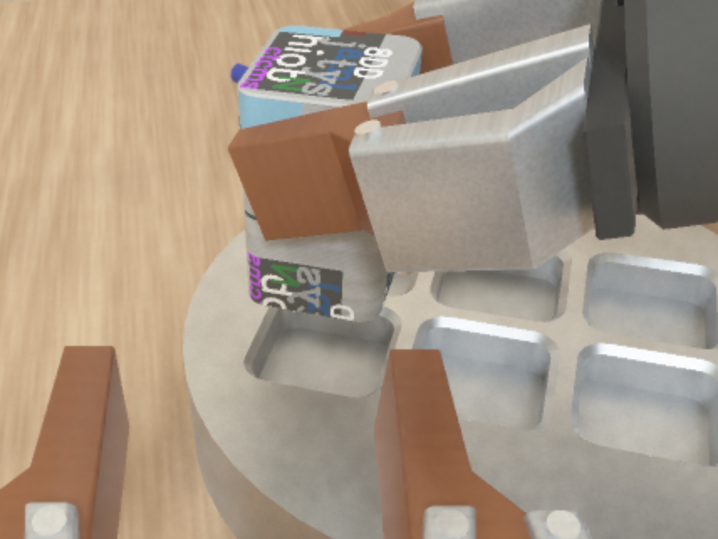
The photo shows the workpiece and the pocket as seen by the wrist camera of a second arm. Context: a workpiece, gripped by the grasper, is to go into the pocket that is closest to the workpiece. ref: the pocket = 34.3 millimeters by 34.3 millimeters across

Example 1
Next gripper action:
It's lined up and straight, so slide it straight in.
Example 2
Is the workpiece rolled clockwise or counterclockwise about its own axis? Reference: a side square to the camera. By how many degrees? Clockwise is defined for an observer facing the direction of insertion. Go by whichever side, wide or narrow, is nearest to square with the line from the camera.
14° clockwise
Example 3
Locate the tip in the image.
(326, 274)
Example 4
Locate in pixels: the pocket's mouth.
(324, 341)
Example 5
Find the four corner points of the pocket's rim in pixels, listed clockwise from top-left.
(282, 293), (398, 313), (371, 395), (245, 371)
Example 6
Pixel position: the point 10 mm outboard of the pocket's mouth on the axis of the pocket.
(325, 313)
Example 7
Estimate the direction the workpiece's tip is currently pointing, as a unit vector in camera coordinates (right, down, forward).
[0.04, 0.67, 0.74]
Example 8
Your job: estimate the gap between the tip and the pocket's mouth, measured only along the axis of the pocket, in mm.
22.8
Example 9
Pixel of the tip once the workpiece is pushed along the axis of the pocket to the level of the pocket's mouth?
(324, 342)
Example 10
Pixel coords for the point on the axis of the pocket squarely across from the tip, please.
(326, 273)
